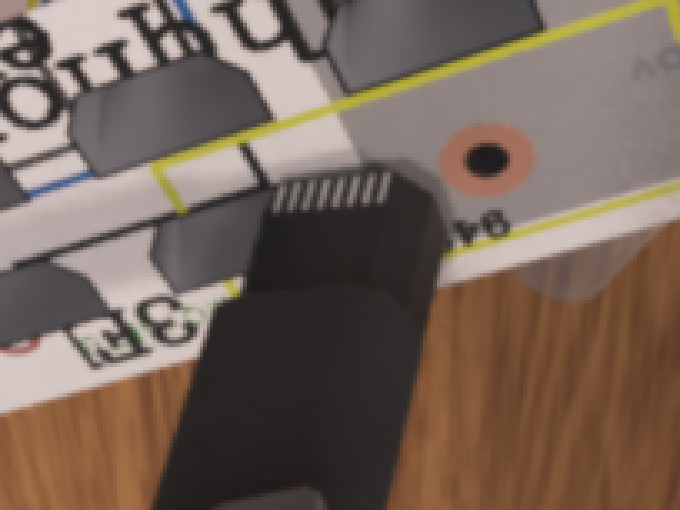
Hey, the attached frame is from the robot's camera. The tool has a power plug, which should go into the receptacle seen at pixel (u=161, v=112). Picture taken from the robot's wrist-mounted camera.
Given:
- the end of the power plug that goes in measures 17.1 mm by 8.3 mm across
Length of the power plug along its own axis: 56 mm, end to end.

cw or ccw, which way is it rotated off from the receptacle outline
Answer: cw
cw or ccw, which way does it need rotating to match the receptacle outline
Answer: ccw
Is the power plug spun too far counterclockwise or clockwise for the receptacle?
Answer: Clockwise
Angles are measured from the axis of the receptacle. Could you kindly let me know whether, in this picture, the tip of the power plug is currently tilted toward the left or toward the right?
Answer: The tip is tilted toward the right.
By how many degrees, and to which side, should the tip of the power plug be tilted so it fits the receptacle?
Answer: 11° to the left
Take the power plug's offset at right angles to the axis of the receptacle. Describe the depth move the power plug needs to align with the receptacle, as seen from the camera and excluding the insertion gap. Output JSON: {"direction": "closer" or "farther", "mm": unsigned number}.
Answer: {"direction": "closer", "mm": 8}
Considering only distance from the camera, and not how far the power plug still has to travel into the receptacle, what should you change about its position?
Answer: Move it closer to the camera
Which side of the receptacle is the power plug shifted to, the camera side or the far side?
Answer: The far side, 8 mm.
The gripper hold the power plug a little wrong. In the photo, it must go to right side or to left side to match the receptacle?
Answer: Left side
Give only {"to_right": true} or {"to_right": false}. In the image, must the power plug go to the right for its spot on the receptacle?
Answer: {"to_right": false}
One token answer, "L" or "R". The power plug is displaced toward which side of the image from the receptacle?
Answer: R
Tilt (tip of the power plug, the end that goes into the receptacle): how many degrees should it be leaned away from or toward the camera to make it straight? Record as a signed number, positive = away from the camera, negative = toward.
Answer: 5°
